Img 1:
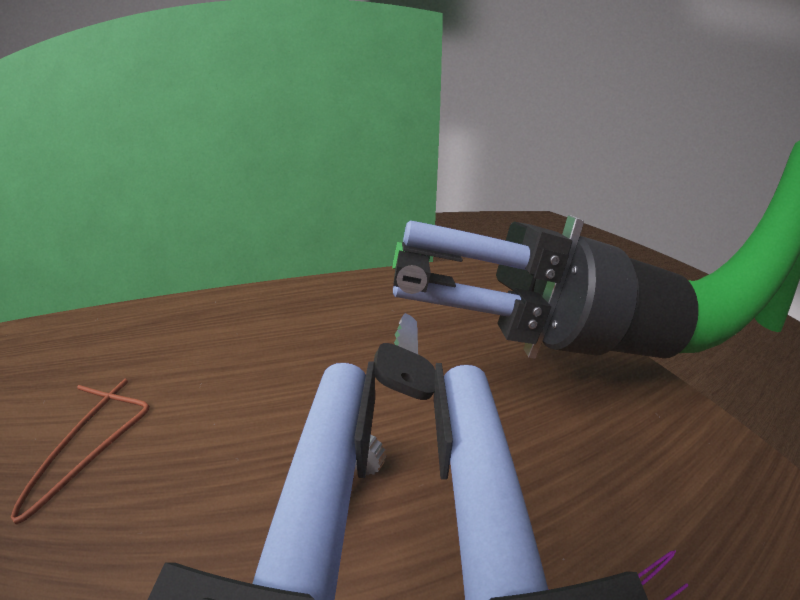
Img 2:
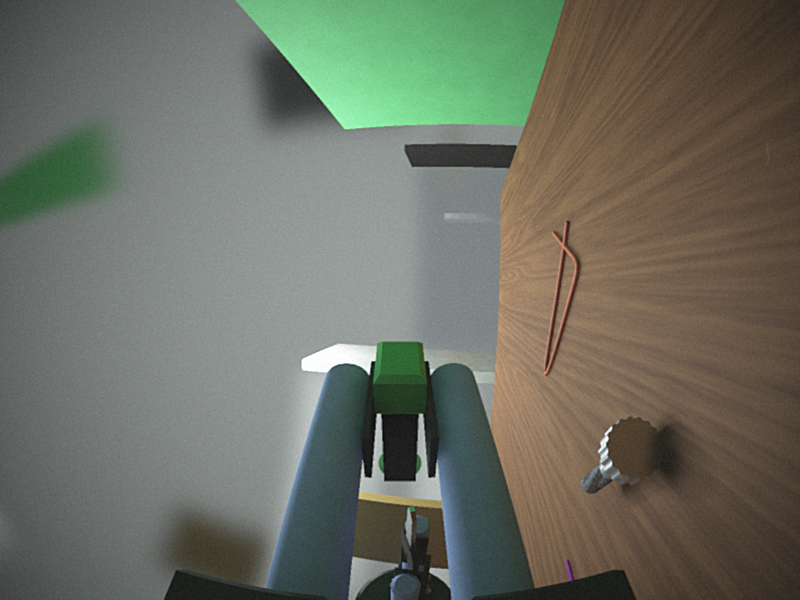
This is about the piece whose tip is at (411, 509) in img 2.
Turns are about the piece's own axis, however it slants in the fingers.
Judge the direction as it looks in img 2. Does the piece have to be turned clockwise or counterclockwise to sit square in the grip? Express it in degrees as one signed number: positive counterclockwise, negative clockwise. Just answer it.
-25
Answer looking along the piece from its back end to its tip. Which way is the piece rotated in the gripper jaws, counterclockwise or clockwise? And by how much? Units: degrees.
Clockwise, 25°
